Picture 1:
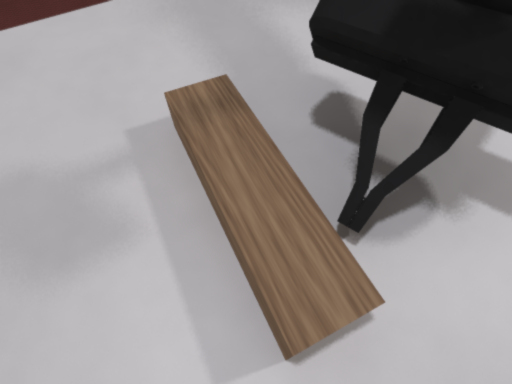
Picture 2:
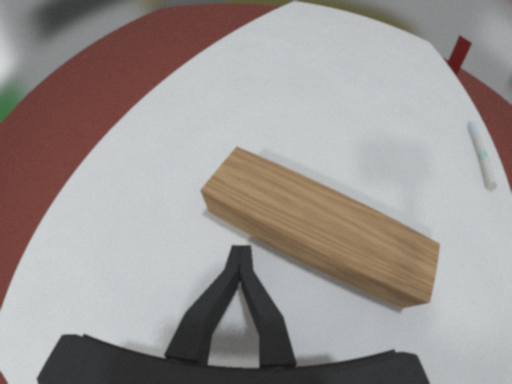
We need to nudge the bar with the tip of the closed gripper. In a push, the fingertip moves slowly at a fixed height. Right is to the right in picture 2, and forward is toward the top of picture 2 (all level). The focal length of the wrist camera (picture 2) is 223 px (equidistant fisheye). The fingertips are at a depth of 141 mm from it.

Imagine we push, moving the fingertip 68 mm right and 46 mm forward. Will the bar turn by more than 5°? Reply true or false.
true

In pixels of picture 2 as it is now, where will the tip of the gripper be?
[332, 193]

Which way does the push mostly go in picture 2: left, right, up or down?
right

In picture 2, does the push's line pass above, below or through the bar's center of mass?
Above it
